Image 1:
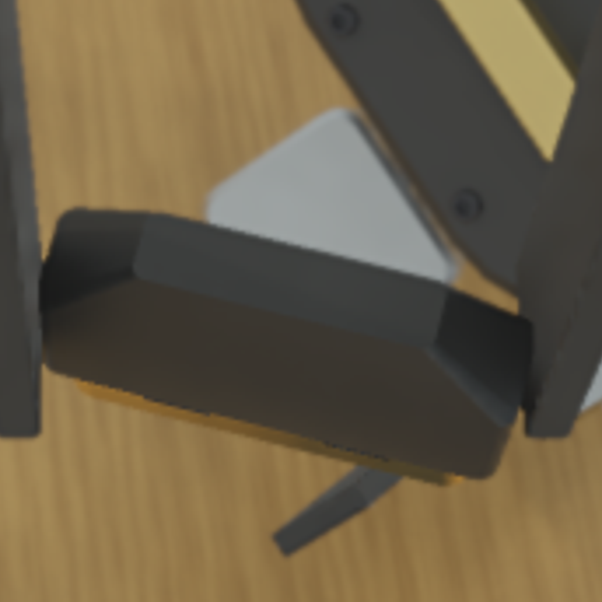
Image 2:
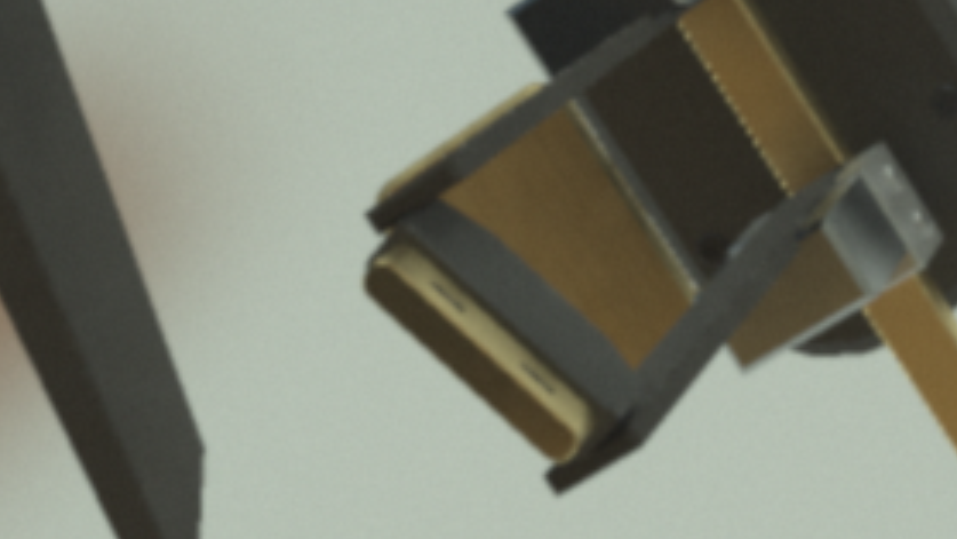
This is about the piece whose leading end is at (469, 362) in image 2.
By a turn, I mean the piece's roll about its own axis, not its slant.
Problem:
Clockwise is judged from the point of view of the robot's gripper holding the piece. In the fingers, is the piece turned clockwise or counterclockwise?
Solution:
Clockwise
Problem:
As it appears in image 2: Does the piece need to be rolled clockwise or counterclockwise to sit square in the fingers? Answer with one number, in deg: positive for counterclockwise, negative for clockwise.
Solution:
-15
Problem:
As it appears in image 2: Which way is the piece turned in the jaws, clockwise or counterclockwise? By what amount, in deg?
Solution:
15 degrees counterclockwise
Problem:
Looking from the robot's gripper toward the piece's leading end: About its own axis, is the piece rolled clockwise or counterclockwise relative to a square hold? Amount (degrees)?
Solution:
15 degrees clockwise
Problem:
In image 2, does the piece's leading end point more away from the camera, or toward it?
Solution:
Toward
